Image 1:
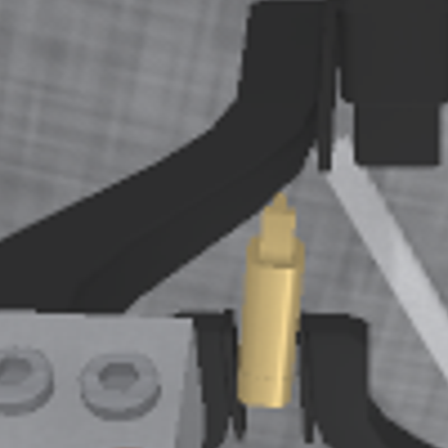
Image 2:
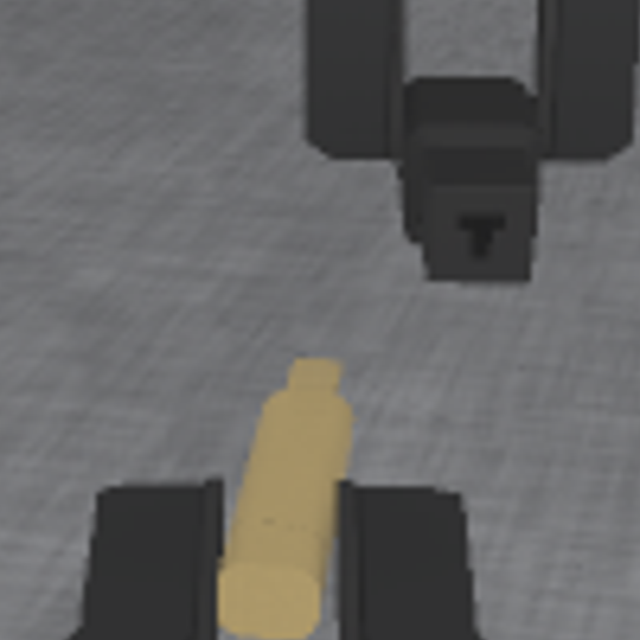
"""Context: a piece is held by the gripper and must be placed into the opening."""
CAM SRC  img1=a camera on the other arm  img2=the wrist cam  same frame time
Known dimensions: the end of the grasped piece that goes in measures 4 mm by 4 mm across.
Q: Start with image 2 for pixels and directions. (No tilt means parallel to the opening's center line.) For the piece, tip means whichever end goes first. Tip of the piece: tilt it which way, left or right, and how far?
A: 6° to the left
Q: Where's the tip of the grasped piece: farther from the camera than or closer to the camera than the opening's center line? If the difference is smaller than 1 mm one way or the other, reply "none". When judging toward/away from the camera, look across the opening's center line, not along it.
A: Farther
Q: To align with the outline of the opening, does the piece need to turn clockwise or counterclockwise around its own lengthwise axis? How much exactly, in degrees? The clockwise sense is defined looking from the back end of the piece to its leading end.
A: Can't tell exactly from this view: probably between 22 degrees clockwise and 15 degrees counterclockwise. A closer look or another angle would help.
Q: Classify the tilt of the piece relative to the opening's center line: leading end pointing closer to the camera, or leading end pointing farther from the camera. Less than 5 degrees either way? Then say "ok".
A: ok
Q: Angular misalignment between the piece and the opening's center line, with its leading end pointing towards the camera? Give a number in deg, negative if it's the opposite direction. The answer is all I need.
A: -3
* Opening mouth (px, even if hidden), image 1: (398, 142)
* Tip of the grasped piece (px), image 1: (280, 203)
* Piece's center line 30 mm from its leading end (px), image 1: (266, 368)
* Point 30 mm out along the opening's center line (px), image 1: (398, 321)
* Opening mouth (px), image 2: (481, 236)
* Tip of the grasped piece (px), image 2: (317, 379)
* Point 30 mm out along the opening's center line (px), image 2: (510, 407)
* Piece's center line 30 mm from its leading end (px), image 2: (274, 569)
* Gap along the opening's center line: 15.3 mm
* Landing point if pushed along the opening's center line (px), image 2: (316, 295)
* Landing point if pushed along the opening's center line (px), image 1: (274, 107)
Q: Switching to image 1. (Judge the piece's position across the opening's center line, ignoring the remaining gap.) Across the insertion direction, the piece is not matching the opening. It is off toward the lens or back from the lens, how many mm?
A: Back from the lens, 6.7 mm.
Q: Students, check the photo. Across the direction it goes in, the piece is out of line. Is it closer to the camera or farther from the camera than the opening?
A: Farther
